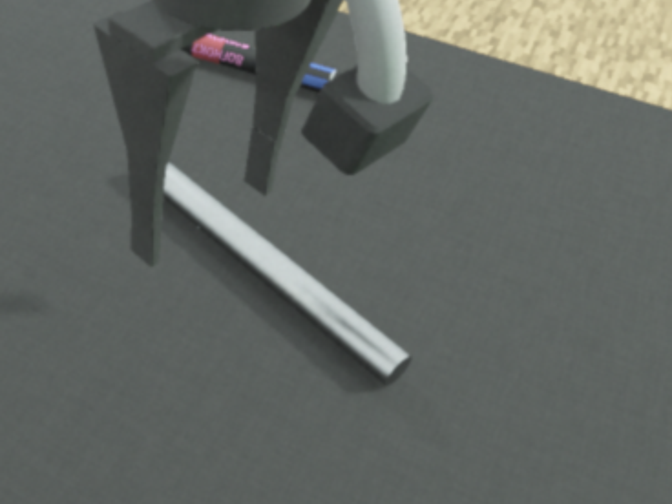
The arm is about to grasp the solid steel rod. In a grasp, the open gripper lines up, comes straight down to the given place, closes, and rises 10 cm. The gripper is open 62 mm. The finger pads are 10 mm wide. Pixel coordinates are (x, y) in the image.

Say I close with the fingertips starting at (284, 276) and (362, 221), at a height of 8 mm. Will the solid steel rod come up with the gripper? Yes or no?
No
